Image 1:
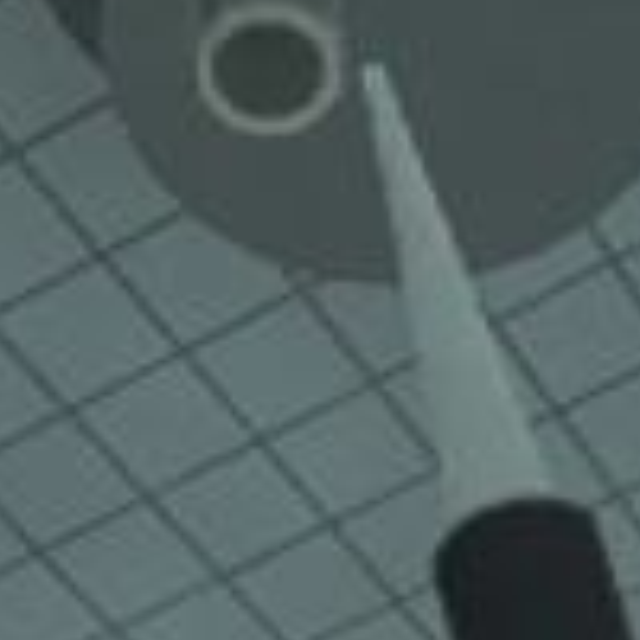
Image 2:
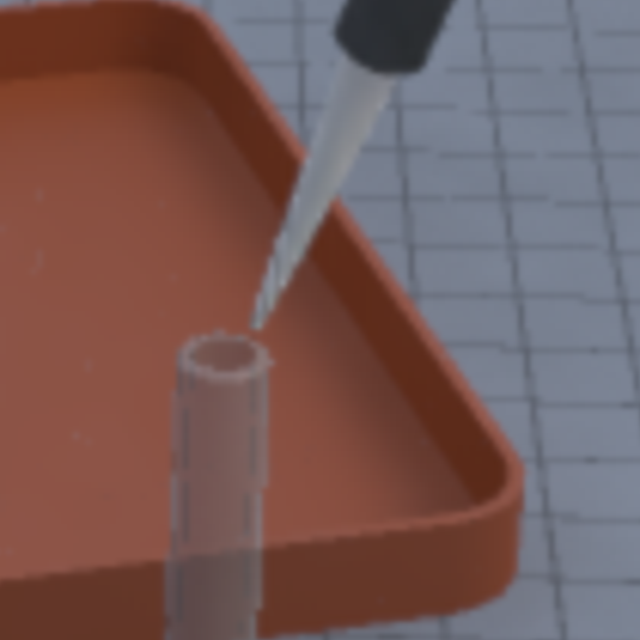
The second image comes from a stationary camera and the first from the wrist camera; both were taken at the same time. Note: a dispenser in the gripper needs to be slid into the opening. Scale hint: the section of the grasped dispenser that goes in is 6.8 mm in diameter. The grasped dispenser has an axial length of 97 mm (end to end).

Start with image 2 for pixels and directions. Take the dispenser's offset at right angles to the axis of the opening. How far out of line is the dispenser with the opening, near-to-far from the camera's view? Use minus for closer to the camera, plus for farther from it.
+6.0 mm
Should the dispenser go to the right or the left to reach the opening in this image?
The left
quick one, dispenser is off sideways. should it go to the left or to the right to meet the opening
to the left
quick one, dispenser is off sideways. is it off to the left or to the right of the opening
to the right
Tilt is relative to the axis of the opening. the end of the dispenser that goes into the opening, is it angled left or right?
left
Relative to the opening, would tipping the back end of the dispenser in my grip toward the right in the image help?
No
